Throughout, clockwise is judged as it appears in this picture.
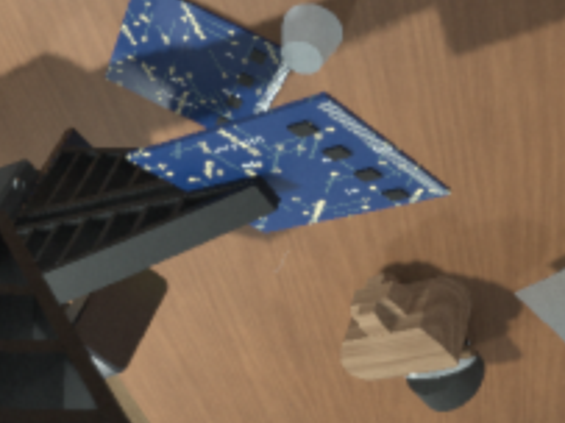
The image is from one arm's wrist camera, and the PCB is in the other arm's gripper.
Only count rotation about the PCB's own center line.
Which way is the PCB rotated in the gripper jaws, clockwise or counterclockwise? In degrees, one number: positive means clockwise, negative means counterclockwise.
-19
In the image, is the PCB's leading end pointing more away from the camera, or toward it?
Toward
